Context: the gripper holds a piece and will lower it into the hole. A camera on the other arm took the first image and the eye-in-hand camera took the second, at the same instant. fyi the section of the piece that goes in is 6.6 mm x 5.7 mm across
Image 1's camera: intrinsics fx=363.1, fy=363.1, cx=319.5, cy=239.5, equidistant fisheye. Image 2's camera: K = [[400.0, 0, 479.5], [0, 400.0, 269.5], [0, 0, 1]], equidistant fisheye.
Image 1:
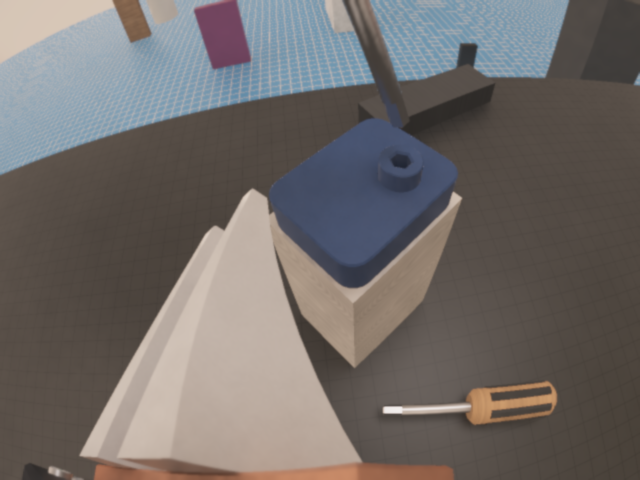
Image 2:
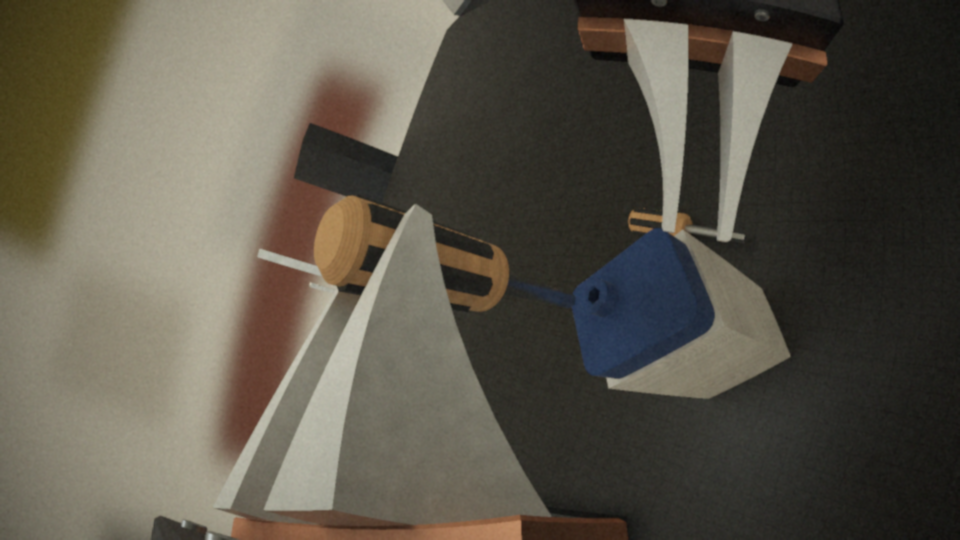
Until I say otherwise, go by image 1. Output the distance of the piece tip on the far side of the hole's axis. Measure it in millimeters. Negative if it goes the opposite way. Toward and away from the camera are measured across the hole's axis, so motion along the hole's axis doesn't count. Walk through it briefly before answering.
Image 1: tip at x=399, y=122, hole at x=401, y=159
Image 2: tip at x=569, y=300, hole at x=592, y=295
Let g be the gap along the axis, d the offset away from image 1's camera, and s the offset to the right in image 1
s ≈ -1.6 mm
In image 1 it looks 11.8 mm out along the axis: 0.7 g + 0.71 d + 0.01 s = 11.8
In image 2 it looks 5.0 mm across the axis (down is positive): 0.99 d - 0.17 s = 5.0
Solving: g = 12.0 mm, d = 4.8 mm
Answer: 4.8

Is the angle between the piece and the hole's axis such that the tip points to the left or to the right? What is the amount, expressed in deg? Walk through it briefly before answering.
Tip at x=399, y=122
30 mm back along its center line: x=371, y=41
If it were straight, that would be at x=405, y=38
The difference has a component of 33.6 px to the left
At about 3.78 px/mm, that's 33.6 / 3.78 = 8.9 mm
Its tail end leans asin(8.9 / 30) = 17° that way, so its tip points to the right
Answer: 17 deg right
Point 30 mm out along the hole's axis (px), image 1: x=408, y=84
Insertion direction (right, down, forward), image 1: [0.09, 0.52, 0.85]
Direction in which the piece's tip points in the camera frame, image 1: [0.38, 0.51, 0.77]
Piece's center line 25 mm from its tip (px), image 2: x=534, y=291
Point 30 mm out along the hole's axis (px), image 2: x=538, y=276
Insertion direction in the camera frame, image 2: [0.84, 0.28, 0.47]
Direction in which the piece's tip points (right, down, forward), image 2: [0.68, 0.19, 0.71]
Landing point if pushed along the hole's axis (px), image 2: x=589, y=306
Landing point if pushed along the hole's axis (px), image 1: x=397, y=149

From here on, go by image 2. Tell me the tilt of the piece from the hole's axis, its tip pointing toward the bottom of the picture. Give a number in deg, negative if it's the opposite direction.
-1

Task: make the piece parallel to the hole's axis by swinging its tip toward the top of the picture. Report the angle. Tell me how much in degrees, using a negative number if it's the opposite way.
-1
